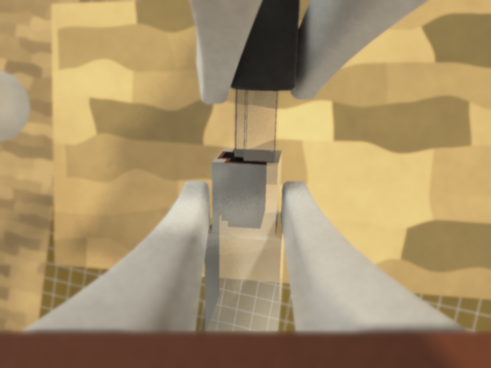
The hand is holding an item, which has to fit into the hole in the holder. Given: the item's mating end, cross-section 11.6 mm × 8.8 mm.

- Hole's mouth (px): [248, 156]
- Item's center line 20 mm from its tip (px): [262, 64]
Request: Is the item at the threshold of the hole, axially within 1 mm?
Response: Yes
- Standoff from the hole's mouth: 0.000 m
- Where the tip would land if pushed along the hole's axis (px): [259, 157]
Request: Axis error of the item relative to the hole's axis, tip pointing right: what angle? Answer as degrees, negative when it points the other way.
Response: 0
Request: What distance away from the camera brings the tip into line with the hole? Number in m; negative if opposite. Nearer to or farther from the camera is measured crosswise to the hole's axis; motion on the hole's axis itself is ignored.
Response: 0.001
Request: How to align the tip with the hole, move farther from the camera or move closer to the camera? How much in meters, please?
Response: 0.001 m farther
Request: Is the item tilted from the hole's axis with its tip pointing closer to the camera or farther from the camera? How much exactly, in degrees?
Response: 1° closer
